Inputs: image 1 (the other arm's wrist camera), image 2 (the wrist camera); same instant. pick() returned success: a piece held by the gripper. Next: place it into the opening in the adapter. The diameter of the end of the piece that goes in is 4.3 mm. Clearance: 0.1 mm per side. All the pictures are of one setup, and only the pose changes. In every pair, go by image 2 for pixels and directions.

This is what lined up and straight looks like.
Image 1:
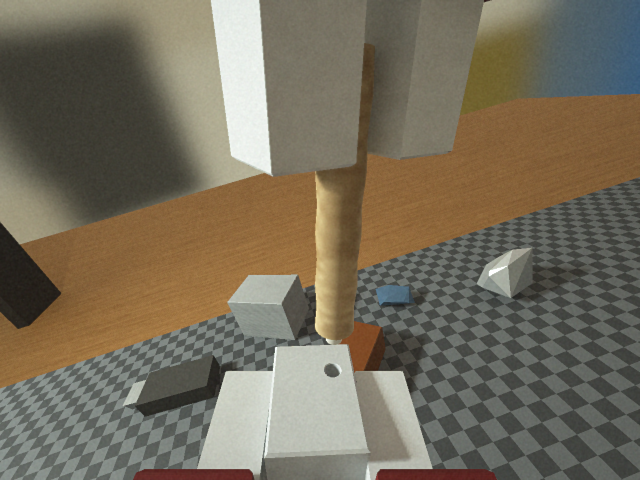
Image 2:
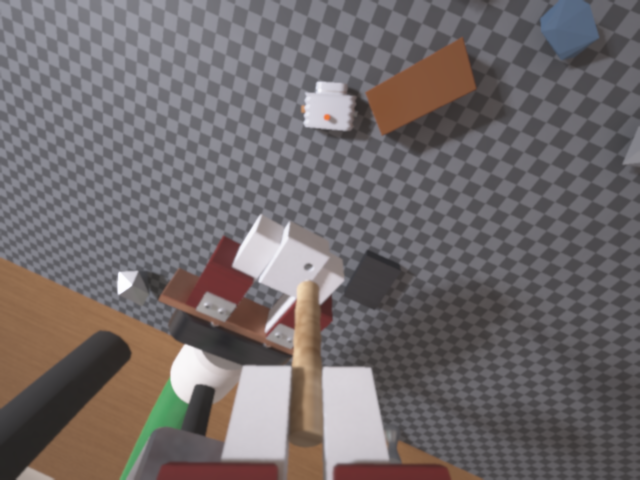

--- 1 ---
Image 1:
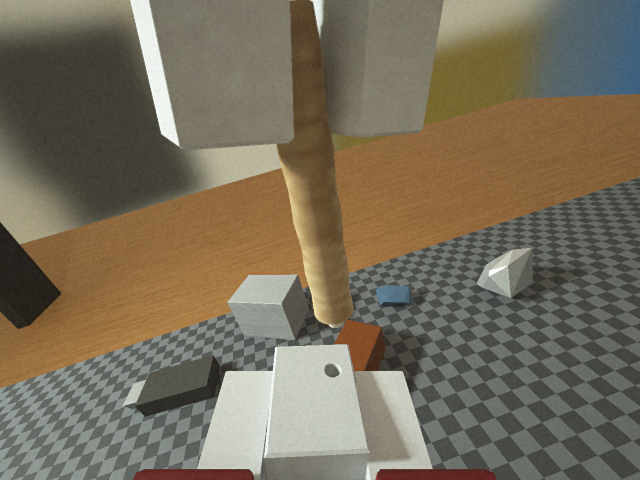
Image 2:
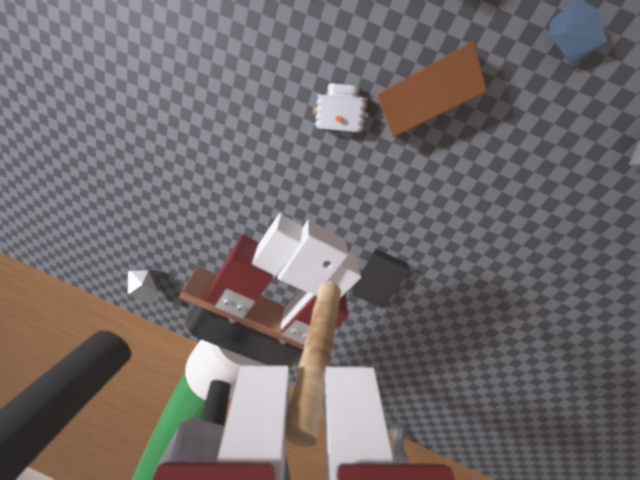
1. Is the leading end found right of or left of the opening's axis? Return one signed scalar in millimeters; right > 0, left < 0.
1.1
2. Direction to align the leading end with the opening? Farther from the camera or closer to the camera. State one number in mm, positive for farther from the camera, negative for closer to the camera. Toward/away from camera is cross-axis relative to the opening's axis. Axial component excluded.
0.6
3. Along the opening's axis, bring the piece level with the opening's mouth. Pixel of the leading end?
(329,263)

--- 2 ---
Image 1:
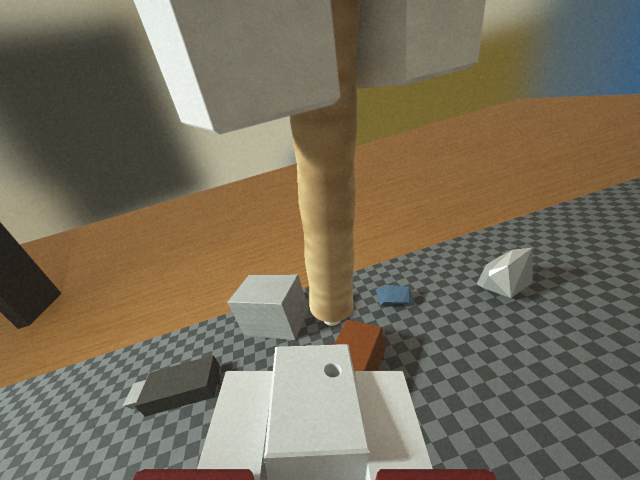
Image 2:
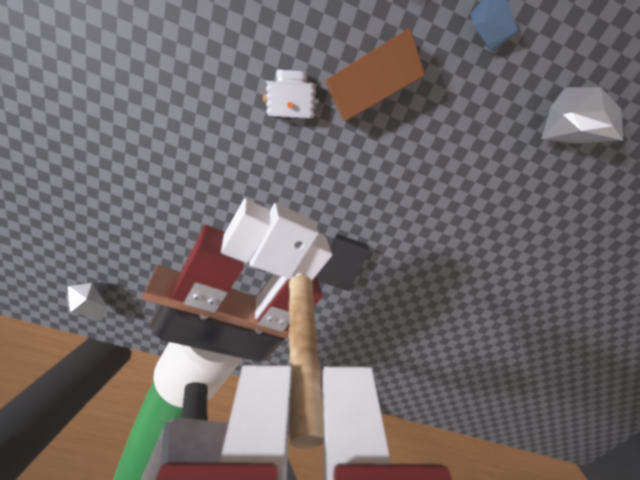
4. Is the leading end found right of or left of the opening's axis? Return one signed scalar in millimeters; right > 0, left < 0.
-3.1
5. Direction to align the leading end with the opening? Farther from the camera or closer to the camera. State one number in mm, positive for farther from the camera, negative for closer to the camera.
-1.8
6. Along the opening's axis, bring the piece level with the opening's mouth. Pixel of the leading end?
(293,249)

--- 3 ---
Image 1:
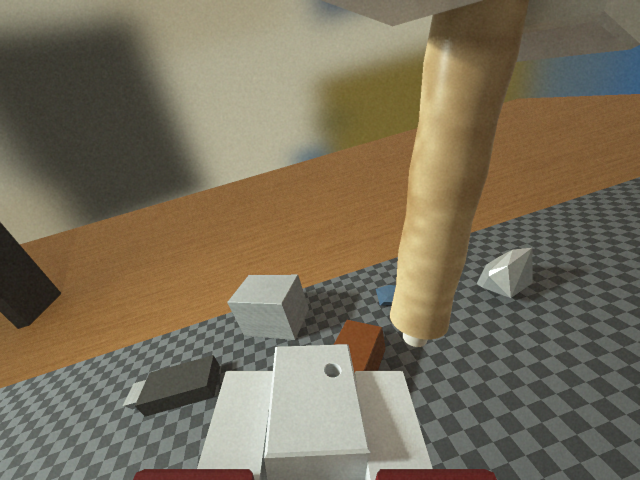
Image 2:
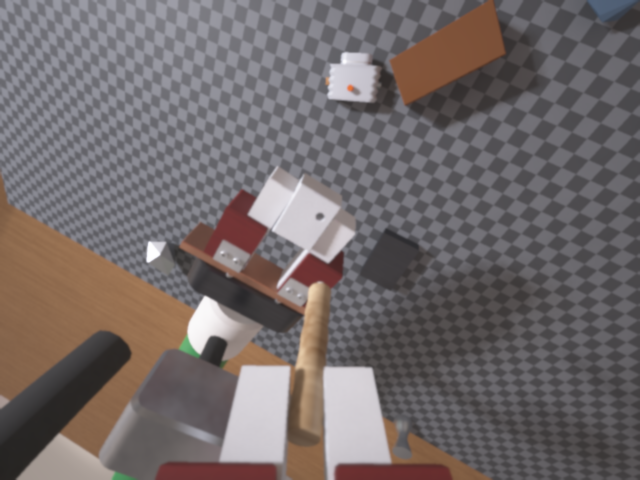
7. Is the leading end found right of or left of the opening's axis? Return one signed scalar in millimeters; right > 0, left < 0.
4.8
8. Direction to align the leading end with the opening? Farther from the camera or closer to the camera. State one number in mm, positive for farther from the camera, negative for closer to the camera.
-20.1
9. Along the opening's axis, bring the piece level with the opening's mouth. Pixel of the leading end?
(324,252)

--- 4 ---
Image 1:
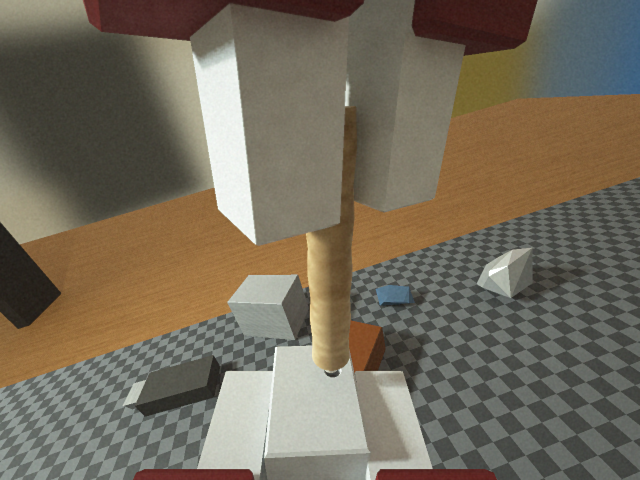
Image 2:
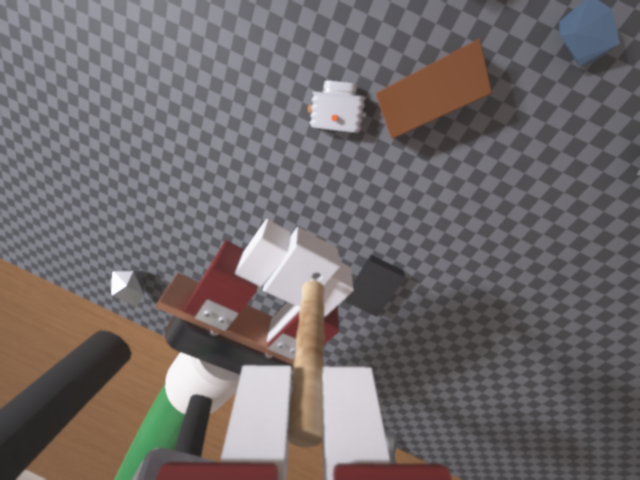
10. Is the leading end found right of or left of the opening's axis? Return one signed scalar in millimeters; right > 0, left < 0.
-1.4
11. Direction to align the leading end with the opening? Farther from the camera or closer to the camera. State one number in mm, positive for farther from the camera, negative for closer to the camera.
-0.9
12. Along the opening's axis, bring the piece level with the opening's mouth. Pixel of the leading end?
(313,278)
